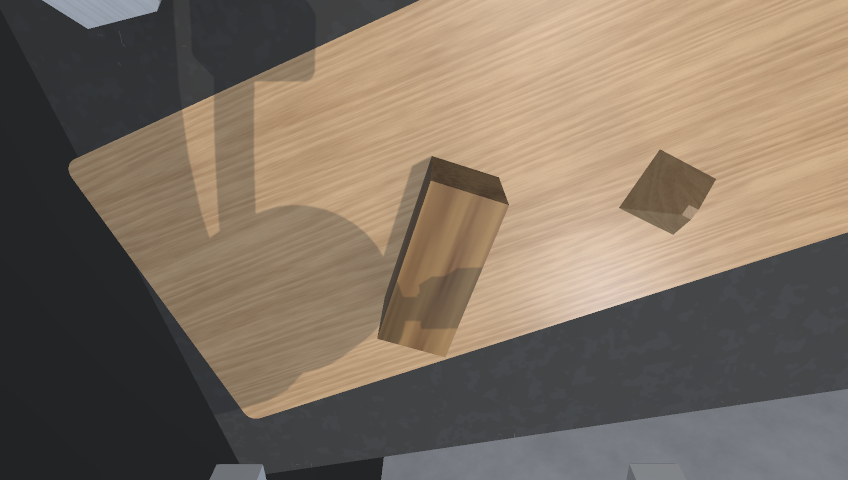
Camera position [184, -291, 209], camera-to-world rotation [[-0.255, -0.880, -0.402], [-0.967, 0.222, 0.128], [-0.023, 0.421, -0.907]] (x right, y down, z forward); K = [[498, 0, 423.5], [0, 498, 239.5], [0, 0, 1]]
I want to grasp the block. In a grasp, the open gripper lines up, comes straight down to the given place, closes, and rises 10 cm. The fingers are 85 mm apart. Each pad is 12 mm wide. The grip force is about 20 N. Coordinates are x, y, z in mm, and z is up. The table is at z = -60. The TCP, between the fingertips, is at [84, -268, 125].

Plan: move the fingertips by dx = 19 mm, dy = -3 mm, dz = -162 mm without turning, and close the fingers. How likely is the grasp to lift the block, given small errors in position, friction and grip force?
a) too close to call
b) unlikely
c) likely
c
